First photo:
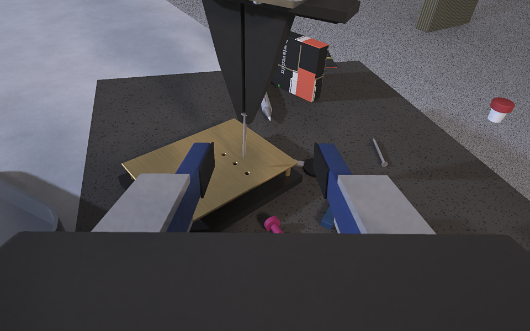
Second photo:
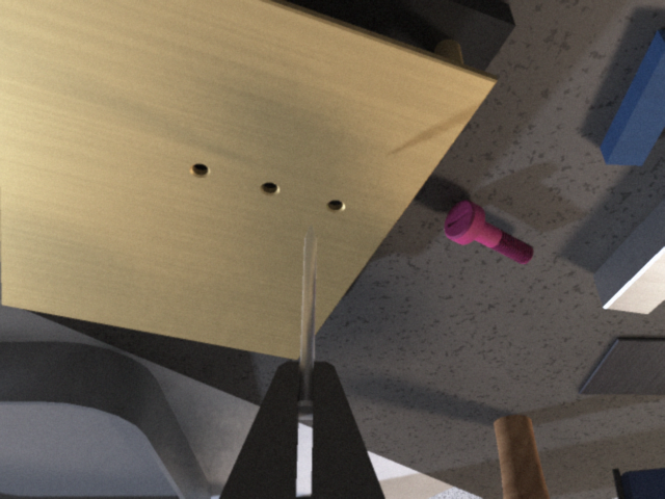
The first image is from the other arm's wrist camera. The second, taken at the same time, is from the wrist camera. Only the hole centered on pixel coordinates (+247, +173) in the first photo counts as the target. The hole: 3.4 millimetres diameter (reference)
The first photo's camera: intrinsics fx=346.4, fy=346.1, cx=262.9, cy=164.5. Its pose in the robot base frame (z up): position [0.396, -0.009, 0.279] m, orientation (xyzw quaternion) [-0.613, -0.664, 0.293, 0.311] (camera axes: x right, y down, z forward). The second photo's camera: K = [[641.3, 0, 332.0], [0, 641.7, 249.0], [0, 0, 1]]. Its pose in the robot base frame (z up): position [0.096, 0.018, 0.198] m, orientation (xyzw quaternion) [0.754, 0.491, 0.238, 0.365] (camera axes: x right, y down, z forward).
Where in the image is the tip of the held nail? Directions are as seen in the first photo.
(244, 159)
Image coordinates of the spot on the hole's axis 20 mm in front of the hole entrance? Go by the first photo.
(247, 152)
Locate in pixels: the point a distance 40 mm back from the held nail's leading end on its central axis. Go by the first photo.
(245, 114)
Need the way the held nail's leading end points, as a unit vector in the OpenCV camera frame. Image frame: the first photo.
[-0.05, 0.77, 0.63]
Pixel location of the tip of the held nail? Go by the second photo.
(311, 225)
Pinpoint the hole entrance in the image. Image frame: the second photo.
(335, 206)
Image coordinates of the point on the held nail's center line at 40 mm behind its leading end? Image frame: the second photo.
(306, 405)
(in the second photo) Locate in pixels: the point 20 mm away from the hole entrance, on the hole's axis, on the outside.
(335, 280)
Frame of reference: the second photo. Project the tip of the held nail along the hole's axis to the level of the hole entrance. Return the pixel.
(311, 193)
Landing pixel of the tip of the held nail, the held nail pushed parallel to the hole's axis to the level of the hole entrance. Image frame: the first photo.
(243, 168)
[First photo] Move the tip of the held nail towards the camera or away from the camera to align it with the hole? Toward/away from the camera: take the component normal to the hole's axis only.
Towards
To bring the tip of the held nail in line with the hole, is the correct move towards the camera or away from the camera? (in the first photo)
Towards
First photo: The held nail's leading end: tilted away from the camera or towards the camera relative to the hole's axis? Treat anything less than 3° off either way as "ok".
ok
